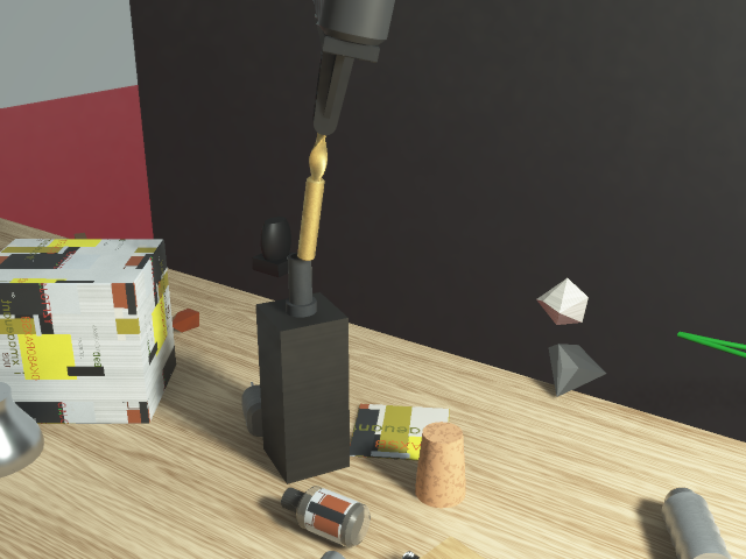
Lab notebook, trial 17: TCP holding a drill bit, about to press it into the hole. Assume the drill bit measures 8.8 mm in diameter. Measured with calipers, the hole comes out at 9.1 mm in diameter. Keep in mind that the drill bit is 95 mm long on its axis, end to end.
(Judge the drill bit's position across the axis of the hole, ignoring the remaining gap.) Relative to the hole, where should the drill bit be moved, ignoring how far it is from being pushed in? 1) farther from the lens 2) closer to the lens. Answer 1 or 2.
1
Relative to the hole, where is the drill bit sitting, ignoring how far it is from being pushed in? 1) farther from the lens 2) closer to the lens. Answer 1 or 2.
2
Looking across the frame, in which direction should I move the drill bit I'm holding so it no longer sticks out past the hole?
To the left.
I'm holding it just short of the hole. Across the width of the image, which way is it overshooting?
To the right.
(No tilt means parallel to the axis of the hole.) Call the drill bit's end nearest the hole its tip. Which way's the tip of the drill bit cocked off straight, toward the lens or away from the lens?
Away
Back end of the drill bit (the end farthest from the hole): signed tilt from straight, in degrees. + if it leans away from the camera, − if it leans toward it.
-5°
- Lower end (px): [305, 257]
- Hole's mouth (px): [299, 256]
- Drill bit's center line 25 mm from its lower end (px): [311, 212]
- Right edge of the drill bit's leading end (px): [312, 258]
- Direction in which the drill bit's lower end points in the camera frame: [-0.15, 0.88, 0.45]
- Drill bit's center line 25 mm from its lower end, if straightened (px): [304, 210]
